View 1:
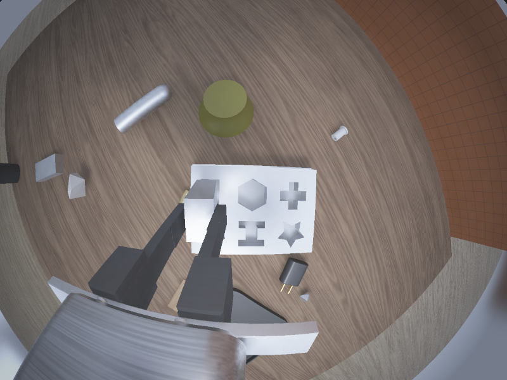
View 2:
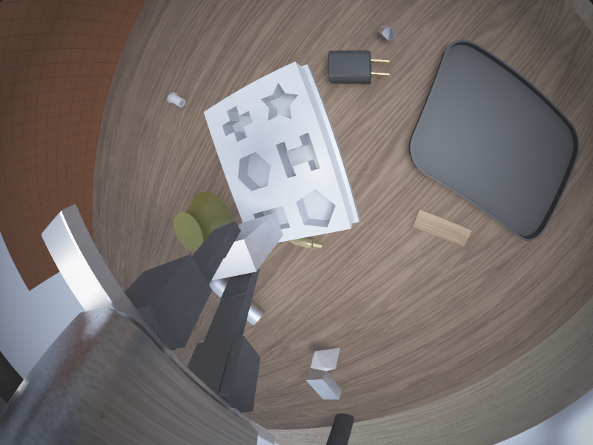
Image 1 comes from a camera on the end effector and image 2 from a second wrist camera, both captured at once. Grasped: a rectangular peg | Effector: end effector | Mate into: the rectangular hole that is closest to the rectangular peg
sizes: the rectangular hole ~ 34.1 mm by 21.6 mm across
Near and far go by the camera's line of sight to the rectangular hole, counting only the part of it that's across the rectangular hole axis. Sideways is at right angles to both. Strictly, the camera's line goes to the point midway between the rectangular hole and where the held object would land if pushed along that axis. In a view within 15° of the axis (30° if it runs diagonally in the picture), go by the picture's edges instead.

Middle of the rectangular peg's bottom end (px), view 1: (207, 195)
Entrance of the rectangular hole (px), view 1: (210, 194)
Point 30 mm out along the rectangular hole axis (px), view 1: (206, 195)
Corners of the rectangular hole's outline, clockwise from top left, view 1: (201, 179), (219, 179), (219, 209), (200, 208)
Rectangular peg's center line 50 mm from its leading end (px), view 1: (202, 211)
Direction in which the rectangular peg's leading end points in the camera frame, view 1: [-0.14, -0.26, 0.96]
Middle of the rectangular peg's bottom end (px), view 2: (262, 228)
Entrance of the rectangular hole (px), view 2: (271, 220)
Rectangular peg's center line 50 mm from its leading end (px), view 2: (240, 248)
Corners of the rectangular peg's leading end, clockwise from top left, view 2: (242, 222), (275, 212), (283, 235), (249, 243)
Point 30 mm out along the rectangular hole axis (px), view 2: (255, 232)
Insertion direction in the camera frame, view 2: [0.35, -0.37, 0.86]
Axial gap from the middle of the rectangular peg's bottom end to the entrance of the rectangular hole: 19.0 mm
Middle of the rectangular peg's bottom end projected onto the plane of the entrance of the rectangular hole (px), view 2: (271, 221)
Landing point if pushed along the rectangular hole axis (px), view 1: (209, 194)

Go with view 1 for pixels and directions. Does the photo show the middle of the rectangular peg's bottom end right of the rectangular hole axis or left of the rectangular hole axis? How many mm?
Left, 1.0 mm

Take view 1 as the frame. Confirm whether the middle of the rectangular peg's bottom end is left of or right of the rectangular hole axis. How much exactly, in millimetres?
Left, 1.0 mm

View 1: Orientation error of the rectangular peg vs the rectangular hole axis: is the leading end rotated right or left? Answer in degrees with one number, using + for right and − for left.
-3

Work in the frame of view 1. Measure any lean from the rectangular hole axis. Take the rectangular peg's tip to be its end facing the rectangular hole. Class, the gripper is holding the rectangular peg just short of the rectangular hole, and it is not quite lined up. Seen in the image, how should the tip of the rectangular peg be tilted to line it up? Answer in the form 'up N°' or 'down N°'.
down 12°

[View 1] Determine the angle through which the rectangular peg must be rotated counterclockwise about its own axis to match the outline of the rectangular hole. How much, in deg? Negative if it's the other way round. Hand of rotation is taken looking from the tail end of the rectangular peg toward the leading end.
0

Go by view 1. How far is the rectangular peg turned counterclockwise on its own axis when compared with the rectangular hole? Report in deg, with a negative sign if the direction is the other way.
0
